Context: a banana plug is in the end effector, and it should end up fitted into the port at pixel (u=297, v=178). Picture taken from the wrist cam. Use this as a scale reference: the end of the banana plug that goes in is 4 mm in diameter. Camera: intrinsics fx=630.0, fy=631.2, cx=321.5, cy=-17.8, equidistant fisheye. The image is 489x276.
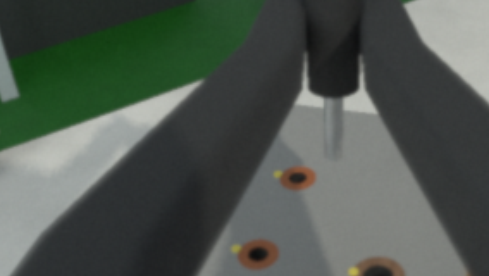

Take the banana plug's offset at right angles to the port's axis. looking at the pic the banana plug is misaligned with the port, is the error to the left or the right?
to the right
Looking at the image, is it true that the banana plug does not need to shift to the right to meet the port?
Yes
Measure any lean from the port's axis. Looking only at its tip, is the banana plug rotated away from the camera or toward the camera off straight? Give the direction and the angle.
Toward the camera, 4°
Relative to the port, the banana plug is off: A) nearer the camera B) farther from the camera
A
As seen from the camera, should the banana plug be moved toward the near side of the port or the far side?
far
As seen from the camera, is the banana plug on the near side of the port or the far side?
near
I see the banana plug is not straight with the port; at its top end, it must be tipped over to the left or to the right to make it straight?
It must be tipped to the left.
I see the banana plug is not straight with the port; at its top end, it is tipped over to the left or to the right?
It is tipped to the right.
